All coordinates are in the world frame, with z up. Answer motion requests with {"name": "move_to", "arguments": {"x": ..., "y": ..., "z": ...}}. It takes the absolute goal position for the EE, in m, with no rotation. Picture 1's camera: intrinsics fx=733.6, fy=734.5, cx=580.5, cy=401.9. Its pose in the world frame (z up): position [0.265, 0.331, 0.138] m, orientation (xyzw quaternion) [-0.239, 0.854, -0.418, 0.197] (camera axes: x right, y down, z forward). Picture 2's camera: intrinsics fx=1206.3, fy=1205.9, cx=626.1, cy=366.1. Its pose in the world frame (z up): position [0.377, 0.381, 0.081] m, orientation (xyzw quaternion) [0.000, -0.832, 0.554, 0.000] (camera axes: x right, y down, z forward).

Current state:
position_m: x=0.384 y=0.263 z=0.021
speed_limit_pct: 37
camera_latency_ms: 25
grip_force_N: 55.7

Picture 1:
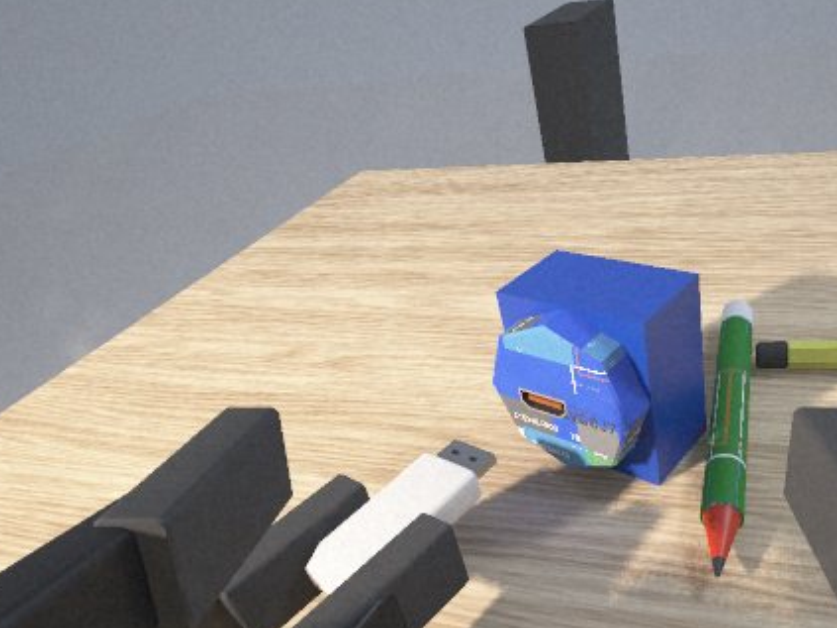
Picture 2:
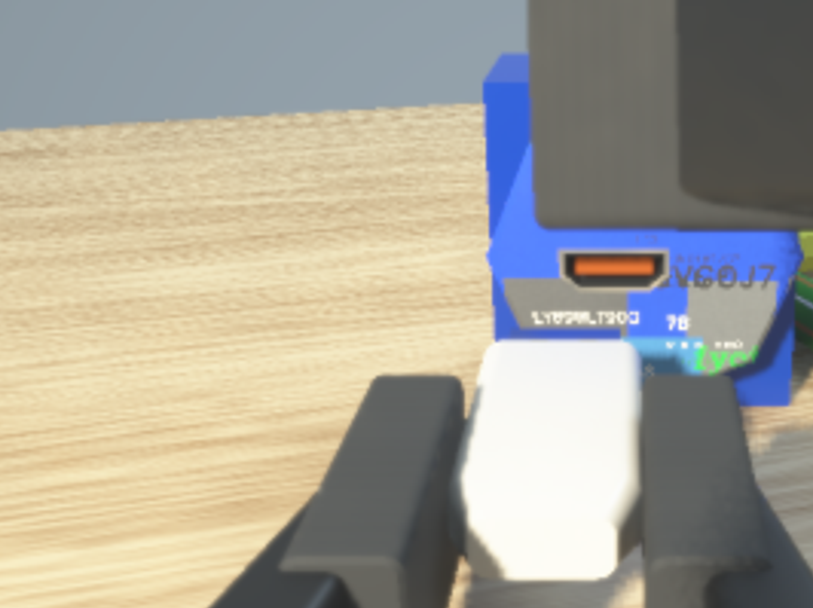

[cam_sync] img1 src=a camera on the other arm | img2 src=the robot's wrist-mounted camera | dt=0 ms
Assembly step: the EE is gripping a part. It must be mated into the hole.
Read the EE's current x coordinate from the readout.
0.384
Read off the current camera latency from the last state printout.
25 ms
